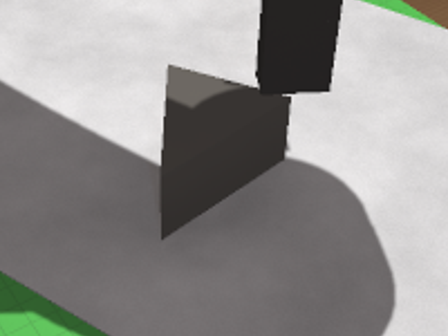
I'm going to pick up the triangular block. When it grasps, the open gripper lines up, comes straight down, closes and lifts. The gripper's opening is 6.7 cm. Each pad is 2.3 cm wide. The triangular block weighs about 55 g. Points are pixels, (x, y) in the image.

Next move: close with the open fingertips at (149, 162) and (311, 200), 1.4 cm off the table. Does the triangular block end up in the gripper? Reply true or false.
true
